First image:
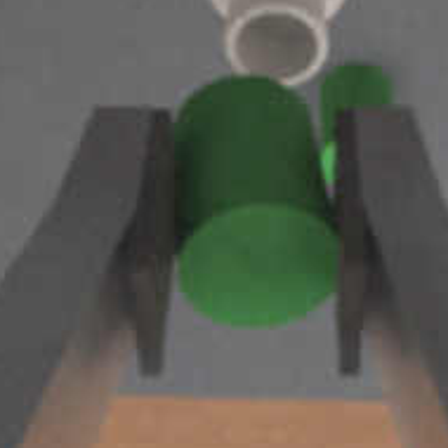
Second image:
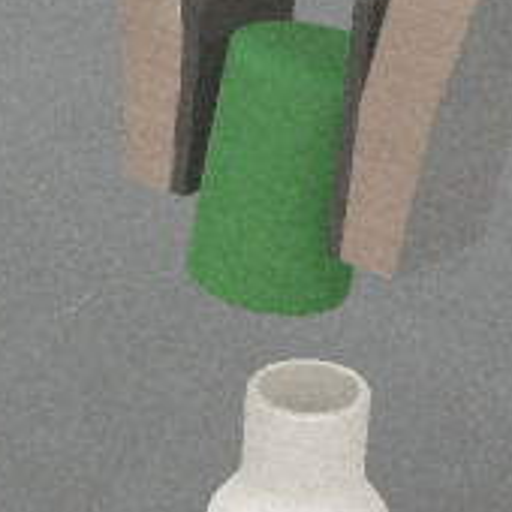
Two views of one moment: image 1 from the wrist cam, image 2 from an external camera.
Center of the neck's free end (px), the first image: (276, 47)
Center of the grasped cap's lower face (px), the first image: (242, 133)
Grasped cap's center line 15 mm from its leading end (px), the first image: (252, 207)
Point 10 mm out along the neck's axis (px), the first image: (275, 94)
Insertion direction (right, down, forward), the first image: [0.00, -0.70, 0.72]
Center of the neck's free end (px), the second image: (308, 388)
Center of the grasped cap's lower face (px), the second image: (266, 276)
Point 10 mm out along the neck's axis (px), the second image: (314, 308)
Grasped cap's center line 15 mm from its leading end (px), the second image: (294, 151)
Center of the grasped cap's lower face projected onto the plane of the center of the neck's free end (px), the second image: (259, 386)
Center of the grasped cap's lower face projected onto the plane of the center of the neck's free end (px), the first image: (245, 68)

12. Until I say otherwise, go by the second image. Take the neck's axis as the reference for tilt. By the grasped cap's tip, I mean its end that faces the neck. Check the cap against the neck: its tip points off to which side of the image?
Left
